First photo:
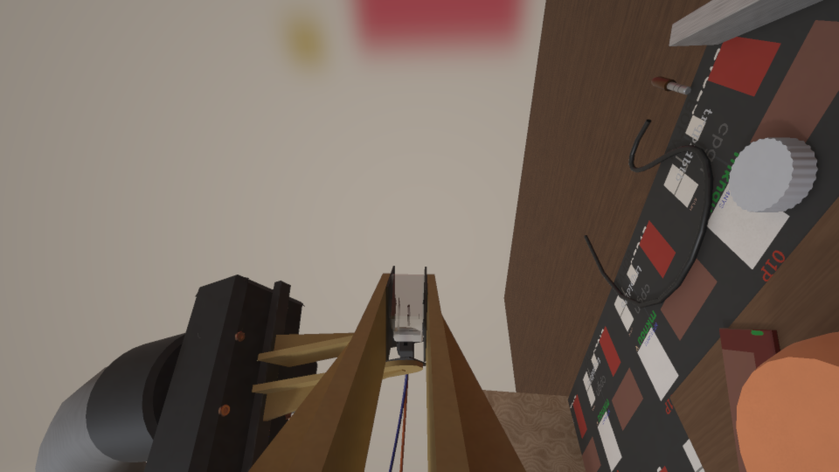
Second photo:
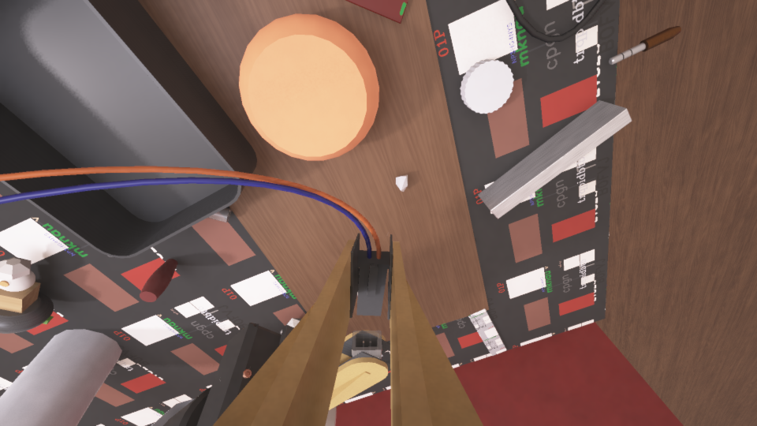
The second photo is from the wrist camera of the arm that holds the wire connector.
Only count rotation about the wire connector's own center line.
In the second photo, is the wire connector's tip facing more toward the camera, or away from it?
Away
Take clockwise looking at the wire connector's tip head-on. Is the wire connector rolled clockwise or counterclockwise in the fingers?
Clockwise
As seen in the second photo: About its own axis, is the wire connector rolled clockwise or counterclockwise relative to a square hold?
Counterclockwise
